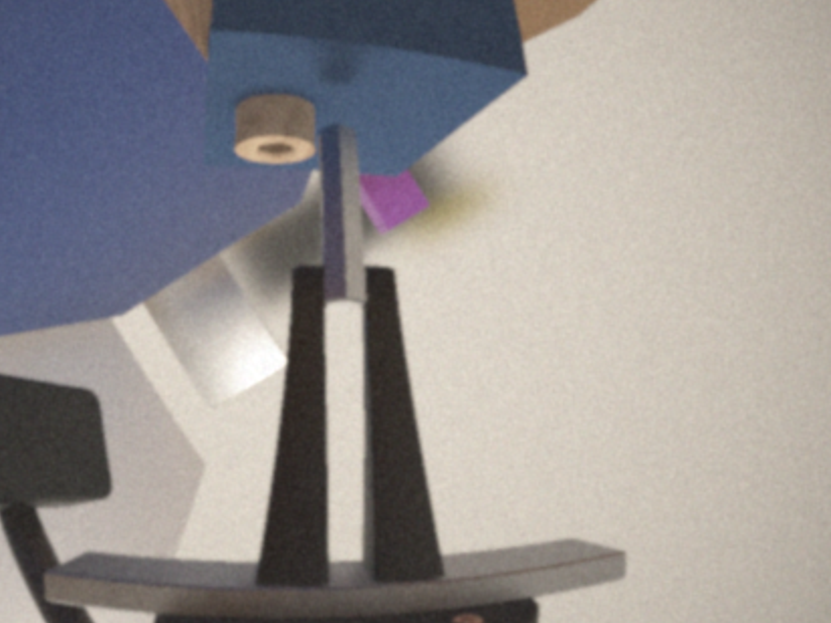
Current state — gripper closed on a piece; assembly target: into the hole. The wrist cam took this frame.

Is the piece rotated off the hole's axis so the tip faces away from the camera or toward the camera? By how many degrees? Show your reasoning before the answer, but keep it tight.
If it were straight, the piece would be seen about 68° from end-on
It's seen about 56° from end-on
Its rear end leans 68 - 56 = 12° toward the camera, so its tip points away from the camera
Answer: Away, 12 degrees
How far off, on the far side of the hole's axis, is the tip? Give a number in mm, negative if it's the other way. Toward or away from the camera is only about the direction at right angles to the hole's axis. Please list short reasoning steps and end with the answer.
Tip at (336, 132), hole at (275, 150)
Gap along the axis ≈ 1.0 mm
Pushed straight in, it lands at (336, 129)
Its miss has a component of 21.5 px toward the camera
Scale that way ≈ 1.48 px/mm
Offset = 21.5 / 1.48 = 14.5 mm
Answer: -14.5
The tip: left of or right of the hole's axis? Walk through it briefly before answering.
Tip at (336, 132), hole at (275, 150)
Gap along the axis ≈ 1.0 mm
Pushed straight in, it lands at (336, 129)
Its miss has a component of 61.6 px right
Scale that way ≈ 4.21 px/mm
Offset = 61.6 / 4.21 = 14.6 mm
Answer: Right
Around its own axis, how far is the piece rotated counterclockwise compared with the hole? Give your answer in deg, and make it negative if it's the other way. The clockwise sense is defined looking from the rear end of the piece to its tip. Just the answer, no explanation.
+9
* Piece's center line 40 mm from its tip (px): (344, 305)
